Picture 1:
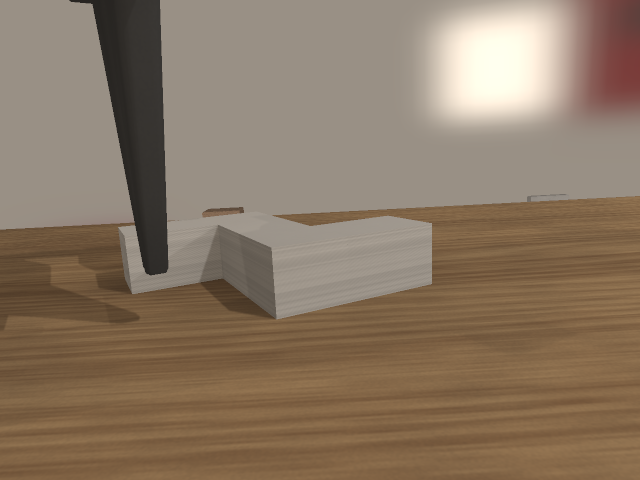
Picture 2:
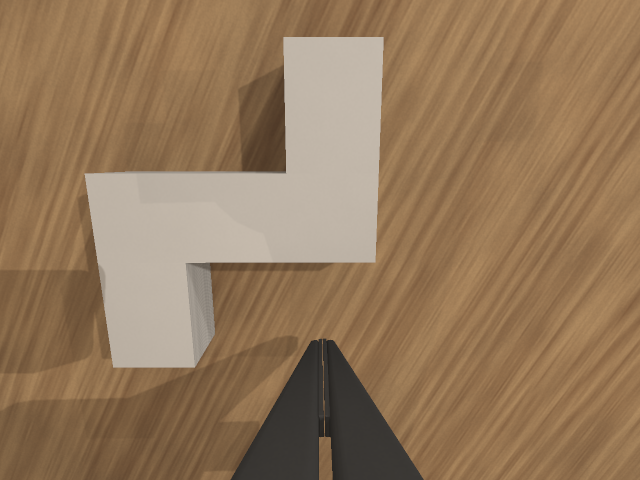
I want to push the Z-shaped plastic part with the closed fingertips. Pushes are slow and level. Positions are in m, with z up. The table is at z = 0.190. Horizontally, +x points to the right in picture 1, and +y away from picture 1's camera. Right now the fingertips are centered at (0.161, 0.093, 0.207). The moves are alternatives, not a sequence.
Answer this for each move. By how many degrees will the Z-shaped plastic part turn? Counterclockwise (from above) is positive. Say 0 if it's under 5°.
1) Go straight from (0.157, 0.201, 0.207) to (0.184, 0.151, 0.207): 0
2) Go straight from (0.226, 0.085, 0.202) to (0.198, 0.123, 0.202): 0
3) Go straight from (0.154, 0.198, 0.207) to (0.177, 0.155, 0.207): 0
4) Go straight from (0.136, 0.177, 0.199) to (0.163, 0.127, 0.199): 26
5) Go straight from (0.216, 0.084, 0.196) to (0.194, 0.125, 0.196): 0
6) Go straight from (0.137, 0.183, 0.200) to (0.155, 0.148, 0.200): 12
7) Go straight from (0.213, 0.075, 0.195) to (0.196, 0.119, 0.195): 0
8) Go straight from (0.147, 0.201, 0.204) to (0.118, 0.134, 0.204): 15
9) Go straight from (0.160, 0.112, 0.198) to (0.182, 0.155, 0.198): -17
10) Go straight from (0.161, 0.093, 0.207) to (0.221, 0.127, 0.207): 37
